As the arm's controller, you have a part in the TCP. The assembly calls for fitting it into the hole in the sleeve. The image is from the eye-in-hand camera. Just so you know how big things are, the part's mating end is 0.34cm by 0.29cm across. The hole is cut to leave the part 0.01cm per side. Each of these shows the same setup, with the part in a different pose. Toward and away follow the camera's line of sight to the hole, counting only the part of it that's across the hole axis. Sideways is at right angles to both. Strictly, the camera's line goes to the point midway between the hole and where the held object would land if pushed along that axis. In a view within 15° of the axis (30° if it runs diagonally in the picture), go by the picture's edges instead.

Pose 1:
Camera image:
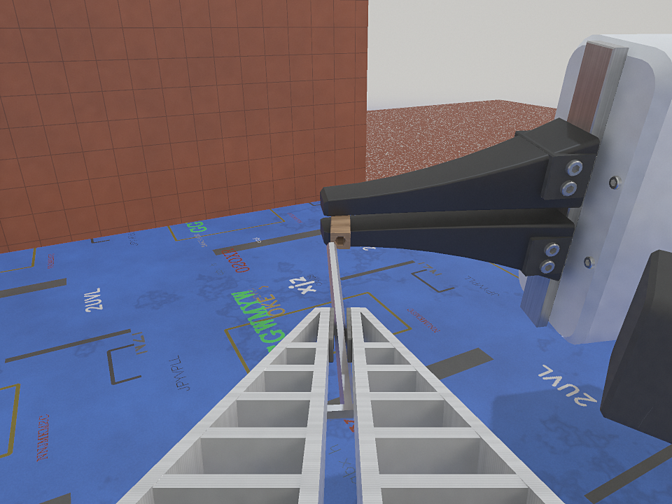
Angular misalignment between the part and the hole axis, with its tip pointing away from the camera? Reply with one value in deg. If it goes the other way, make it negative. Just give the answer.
0

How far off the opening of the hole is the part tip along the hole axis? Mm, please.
5.6 mm

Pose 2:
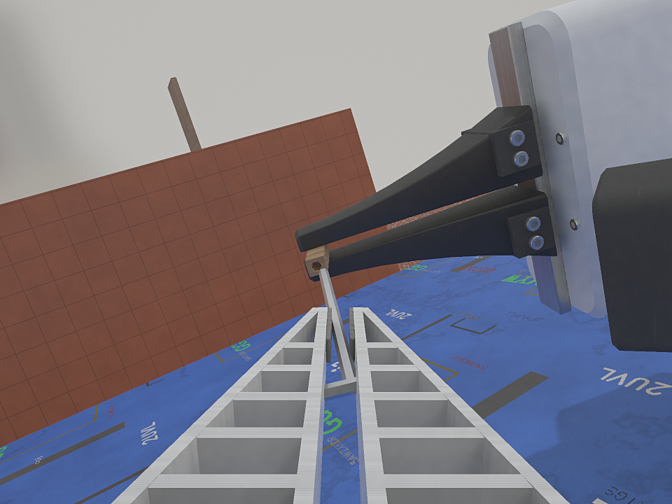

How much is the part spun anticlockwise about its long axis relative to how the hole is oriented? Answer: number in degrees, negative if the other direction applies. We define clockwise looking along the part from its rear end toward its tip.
-5

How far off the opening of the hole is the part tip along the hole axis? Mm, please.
8.9 mm

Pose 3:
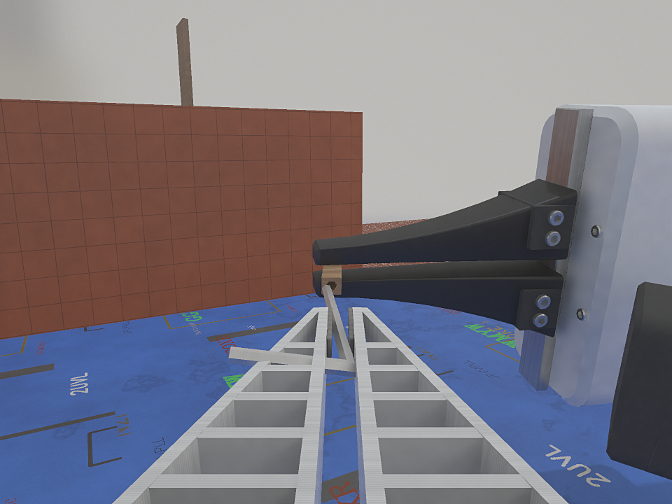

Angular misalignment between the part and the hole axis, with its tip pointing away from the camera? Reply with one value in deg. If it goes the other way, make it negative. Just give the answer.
9

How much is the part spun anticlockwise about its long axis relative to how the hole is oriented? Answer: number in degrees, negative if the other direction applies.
-9

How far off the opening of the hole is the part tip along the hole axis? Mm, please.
2.6 mm

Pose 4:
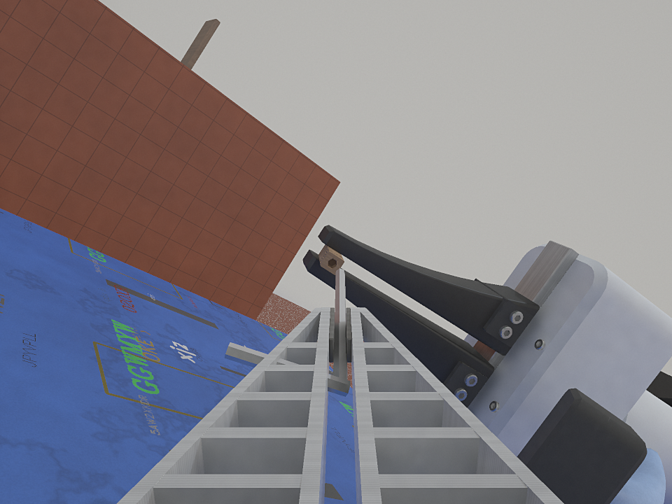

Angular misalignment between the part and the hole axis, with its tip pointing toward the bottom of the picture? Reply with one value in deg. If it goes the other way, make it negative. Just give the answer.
-7

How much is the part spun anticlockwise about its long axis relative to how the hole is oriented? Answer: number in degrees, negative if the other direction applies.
14

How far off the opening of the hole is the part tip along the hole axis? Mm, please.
Hard to tell when looking along the axis: probably 0 to 18 mm. A look from the side would help.

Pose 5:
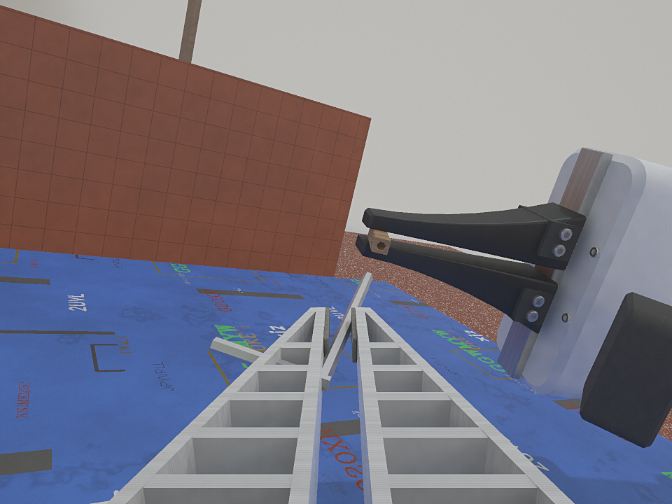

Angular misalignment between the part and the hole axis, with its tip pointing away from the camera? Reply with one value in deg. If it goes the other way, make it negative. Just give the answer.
5

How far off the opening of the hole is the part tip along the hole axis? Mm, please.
37.9 mm

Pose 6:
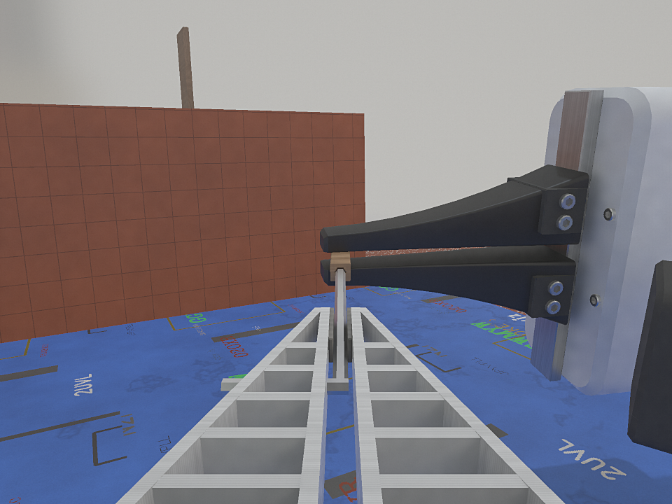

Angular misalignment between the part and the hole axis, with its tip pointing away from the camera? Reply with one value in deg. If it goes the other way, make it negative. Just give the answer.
0

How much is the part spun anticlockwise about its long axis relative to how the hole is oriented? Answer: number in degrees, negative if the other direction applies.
0

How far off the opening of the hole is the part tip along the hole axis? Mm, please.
0.1 mm

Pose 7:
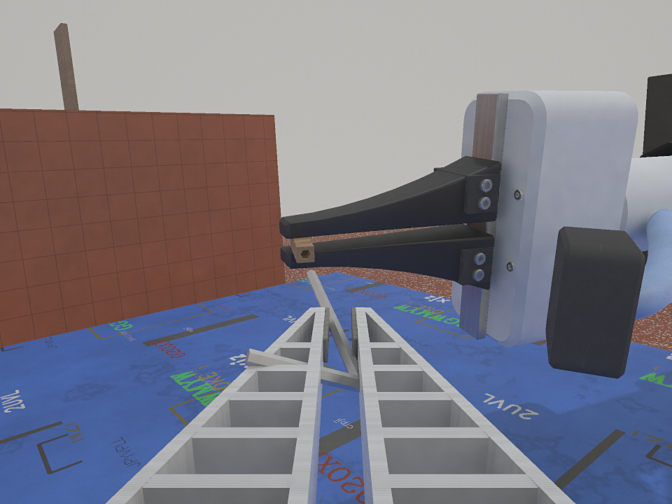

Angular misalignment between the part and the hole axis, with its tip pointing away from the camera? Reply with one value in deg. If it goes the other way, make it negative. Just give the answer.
0

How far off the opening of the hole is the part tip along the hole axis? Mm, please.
23.3 mm

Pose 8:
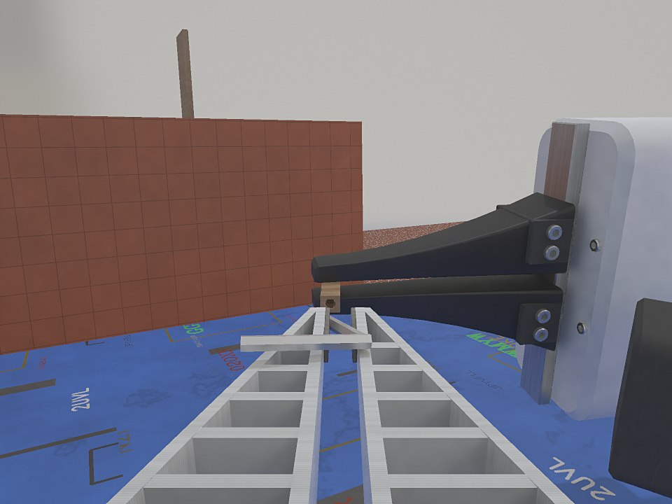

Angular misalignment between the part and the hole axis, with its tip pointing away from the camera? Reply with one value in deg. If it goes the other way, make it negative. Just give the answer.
20

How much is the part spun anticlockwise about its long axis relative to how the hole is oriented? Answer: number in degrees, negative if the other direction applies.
-3

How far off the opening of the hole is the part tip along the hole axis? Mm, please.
3.4 mm
